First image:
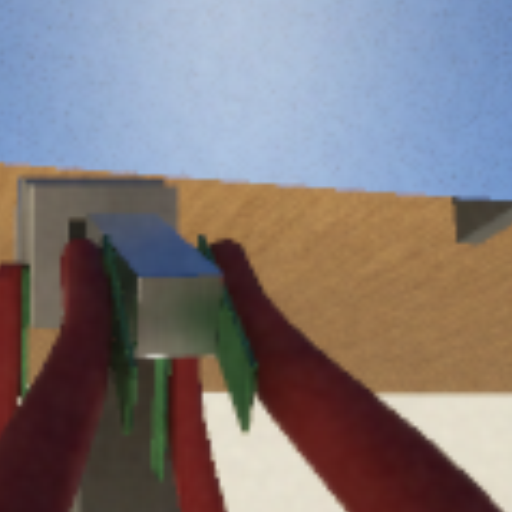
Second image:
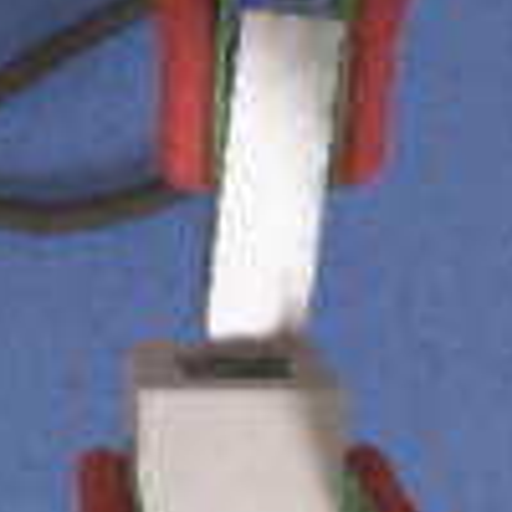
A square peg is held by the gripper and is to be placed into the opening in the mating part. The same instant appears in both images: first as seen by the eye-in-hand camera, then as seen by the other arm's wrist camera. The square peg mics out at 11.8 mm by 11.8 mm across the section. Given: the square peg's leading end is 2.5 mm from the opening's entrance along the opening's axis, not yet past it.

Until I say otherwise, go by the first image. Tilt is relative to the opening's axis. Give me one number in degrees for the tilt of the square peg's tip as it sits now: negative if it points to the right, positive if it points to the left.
+3°
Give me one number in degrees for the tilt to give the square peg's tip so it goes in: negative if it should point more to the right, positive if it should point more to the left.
-3°
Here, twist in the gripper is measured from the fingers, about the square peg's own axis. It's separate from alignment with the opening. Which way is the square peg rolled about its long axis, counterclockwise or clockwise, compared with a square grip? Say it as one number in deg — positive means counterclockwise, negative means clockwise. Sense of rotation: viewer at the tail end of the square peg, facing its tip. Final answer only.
0
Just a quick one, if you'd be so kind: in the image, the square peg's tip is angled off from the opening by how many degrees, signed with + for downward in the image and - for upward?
-10°
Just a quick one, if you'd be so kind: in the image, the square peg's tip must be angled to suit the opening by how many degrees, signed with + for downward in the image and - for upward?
+10°
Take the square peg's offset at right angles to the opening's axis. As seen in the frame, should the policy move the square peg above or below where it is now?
Below
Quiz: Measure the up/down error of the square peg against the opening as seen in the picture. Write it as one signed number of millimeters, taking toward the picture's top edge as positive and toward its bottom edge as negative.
+2.1 mm
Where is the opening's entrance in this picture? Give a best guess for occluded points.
(106, 257)
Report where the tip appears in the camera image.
(119, 246)
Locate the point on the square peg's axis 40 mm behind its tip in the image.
(173, 310)
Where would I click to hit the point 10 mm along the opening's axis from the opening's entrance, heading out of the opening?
(113, 261)
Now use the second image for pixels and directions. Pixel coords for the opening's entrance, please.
(232, 363)
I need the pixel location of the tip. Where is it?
(245, 340)
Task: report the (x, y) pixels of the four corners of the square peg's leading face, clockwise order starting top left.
(195, 320), (282, 324), (298, 362), (205, 357)
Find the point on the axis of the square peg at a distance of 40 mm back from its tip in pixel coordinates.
(282, 31)
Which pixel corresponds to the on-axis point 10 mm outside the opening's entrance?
(234, 286)
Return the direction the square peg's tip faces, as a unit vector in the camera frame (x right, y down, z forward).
[-0.06, 0.92, 0.38]
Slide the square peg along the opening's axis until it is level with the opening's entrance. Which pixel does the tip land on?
(245, 359)
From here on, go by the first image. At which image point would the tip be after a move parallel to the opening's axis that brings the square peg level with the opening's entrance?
(117, 245)
